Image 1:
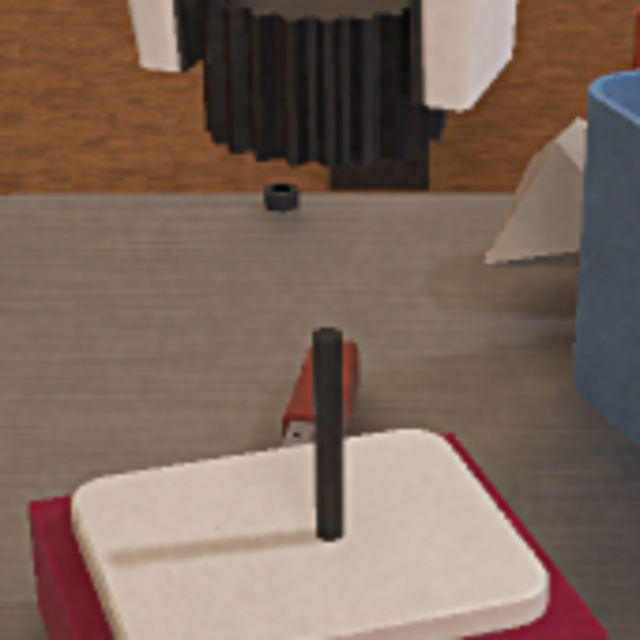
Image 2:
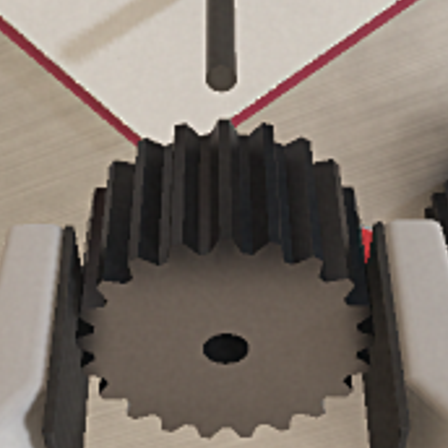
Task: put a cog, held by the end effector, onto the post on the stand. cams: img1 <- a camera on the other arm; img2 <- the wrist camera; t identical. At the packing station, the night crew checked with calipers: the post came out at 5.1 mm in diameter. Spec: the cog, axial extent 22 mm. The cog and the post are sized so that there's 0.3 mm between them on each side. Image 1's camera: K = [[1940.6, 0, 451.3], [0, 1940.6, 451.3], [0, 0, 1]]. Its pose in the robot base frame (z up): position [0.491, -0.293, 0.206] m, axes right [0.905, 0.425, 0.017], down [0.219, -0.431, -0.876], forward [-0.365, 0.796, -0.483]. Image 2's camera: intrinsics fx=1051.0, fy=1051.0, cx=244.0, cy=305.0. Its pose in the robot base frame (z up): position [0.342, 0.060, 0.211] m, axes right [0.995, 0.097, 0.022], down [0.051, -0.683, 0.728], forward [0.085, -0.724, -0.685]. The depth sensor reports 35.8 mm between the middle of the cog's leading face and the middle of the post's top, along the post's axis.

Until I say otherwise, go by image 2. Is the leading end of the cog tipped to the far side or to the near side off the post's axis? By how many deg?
0°
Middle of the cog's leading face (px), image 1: [325, 126]
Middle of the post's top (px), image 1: [327, 334]
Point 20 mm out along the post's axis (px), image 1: [325, 220]
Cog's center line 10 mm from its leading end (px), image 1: [324, 63]
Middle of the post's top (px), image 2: [221, 79]
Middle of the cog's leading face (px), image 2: [224, 228]
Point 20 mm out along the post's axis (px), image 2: [222, 157]
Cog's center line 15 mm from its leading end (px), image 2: [225, 307]
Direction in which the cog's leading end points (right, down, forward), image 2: [-0.02, -0.73, 0.69]
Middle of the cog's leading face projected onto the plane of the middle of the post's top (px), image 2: [222, 78]
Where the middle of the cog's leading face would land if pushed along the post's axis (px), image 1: [328, 334]
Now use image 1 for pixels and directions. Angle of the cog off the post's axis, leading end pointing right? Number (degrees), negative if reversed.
0
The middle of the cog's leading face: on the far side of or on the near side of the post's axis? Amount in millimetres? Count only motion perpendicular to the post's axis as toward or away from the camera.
0.1 mm to the far side
